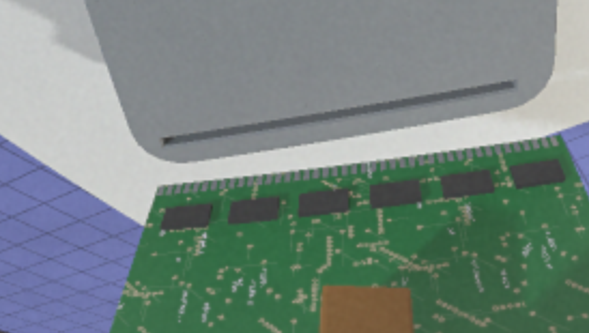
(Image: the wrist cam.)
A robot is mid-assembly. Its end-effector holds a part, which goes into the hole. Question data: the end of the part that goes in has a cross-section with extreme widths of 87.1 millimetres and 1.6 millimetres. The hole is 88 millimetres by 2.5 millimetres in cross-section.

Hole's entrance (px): (339, 115)
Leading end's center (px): (356, 165)
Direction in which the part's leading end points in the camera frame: [0.00, -0.44, 0.90]
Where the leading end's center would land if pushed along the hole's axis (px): (343, 92)
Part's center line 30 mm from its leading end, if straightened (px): (377, 275)
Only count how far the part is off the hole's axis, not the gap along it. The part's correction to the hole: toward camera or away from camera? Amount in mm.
Away from camera, 6.6 mm.
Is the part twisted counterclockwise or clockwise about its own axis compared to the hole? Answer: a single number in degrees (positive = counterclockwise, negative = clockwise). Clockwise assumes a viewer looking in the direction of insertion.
1.3
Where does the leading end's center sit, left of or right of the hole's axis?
Right
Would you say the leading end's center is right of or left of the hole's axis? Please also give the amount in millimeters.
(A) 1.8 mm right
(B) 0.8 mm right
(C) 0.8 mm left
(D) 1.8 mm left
A
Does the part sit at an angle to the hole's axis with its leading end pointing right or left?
Right
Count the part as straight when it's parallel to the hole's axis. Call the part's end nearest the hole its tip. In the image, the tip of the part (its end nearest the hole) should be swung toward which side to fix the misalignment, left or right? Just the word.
left
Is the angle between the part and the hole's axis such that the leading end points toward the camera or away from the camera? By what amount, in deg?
Away, 8.6°
